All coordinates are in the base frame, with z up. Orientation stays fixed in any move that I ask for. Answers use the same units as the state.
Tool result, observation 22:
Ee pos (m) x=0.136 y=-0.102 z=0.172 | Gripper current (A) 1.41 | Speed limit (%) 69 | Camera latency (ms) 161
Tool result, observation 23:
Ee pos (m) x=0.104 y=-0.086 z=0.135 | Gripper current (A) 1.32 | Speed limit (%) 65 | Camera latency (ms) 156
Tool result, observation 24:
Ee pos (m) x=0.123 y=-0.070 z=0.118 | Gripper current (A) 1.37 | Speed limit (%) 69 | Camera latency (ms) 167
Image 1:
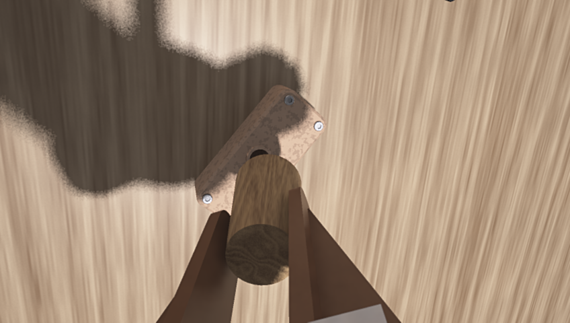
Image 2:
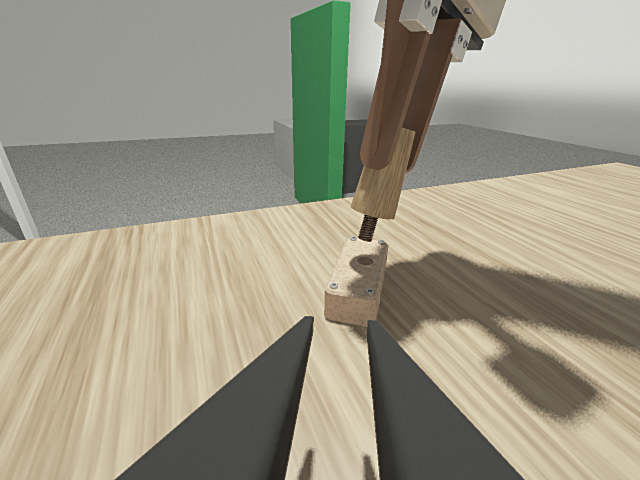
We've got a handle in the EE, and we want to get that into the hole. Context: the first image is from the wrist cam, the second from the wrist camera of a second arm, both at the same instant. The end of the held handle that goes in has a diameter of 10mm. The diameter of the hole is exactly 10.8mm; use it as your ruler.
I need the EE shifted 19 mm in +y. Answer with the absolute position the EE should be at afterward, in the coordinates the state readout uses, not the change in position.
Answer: x=0.123 y=-0.051 z=0.118
